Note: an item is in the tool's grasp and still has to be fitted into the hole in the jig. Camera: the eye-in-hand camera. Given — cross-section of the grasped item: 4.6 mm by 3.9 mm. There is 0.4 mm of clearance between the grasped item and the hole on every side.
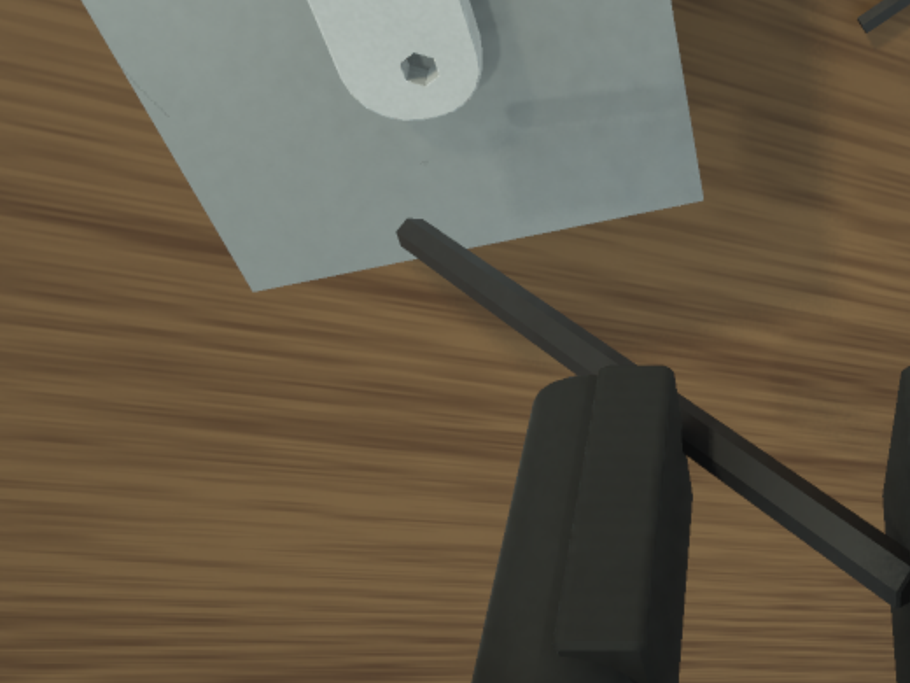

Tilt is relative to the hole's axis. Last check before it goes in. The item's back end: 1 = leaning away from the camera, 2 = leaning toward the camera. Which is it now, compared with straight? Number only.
2
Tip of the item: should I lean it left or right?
Right.
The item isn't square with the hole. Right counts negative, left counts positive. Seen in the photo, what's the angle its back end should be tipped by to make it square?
30°
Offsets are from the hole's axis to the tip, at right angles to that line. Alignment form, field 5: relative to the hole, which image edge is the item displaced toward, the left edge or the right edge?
Right edge
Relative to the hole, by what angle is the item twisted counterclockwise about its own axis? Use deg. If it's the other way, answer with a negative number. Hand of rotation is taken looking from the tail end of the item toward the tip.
-4
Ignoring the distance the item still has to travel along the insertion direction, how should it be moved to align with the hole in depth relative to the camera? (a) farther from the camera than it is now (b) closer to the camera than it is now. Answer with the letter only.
b
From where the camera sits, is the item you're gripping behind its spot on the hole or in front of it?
Behind
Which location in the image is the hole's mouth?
(419, 69)
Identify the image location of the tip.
(410, 231)
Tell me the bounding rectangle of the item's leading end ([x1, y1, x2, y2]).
[395, 217, 426, 245]
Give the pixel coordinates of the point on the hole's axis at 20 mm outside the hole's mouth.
(409, 137)
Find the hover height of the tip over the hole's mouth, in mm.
26 mm
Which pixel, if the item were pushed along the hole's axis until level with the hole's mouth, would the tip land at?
(423, 134)
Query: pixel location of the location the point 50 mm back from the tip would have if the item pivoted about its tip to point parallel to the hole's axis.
(371, 545)
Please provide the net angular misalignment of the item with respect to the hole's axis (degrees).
34 deg
